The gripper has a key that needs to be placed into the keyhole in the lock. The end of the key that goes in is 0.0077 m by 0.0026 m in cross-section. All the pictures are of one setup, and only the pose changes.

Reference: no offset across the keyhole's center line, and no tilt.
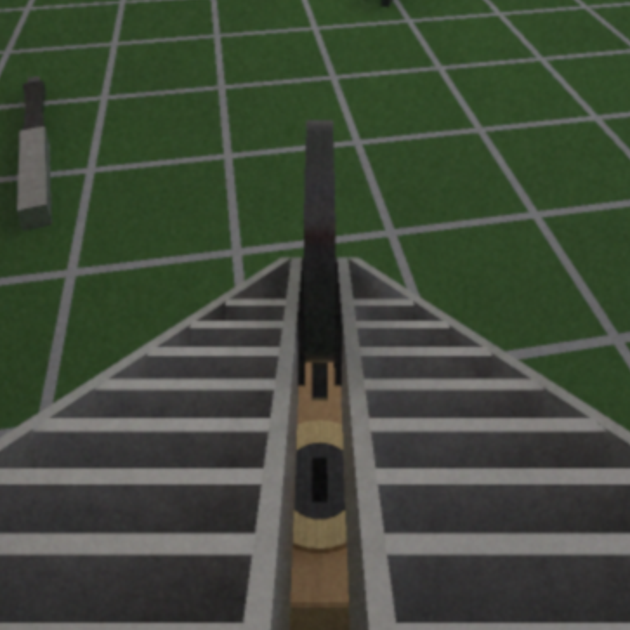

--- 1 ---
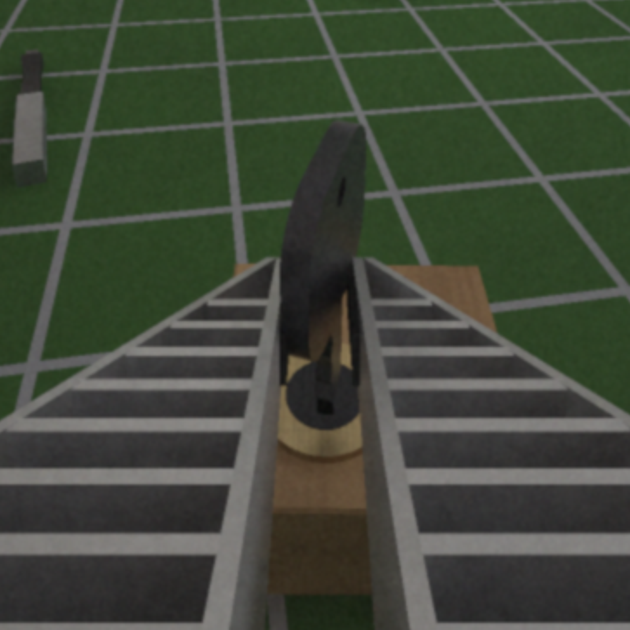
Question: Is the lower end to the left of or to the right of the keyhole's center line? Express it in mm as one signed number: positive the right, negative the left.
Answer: +0.3
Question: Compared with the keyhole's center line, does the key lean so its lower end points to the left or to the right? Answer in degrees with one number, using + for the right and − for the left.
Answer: +1
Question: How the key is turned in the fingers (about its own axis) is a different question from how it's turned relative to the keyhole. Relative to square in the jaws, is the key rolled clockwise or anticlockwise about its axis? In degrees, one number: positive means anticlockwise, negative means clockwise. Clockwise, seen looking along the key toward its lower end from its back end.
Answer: -17
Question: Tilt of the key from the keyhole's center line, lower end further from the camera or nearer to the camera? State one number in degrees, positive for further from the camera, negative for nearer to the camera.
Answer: +3
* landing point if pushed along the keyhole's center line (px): (326, 417)

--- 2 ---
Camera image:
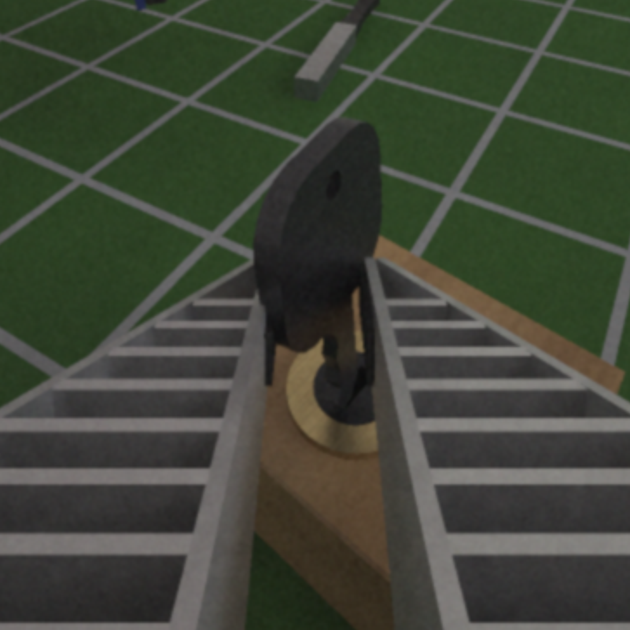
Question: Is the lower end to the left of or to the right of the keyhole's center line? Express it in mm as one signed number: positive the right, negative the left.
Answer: -2.1
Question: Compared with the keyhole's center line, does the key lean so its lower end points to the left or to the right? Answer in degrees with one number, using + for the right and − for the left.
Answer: +4
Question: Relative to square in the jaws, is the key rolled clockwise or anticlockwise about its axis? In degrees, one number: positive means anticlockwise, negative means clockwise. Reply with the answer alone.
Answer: -30
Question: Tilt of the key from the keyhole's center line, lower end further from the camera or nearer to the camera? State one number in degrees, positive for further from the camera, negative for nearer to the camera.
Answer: -3
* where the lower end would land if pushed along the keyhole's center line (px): (340, 406)
